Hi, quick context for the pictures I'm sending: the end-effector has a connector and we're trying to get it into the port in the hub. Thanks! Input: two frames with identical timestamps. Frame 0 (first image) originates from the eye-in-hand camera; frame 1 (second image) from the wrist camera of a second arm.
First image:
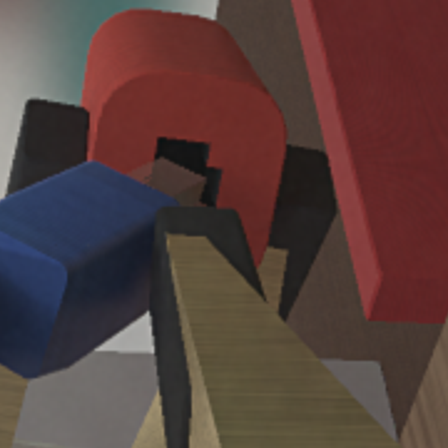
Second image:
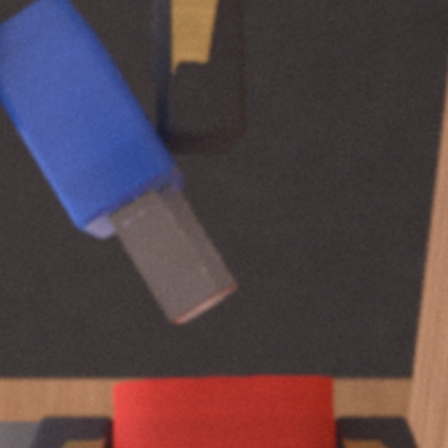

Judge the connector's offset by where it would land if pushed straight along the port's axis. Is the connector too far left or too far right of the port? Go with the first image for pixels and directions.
left
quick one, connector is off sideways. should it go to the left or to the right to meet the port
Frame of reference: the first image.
to the right
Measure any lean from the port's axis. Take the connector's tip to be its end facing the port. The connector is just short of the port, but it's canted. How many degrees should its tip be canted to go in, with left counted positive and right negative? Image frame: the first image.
+28°
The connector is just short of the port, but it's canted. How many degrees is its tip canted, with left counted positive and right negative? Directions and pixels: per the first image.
-28°
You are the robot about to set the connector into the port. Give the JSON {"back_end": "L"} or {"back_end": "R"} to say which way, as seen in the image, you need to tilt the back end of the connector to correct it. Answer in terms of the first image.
{"back_end": "R"}
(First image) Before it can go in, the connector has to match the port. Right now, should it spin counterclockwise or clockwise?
counterclockwise
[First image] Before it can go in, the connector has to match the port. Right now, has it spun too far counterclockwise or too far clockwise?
clockwise
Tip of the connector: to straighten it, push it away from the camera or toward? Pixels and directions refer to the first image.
Toward
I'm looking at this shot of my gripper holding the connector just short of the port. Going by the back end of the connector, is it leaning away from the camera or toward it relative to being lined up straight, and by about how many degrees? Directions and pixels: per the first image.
Toward the camera, 12°
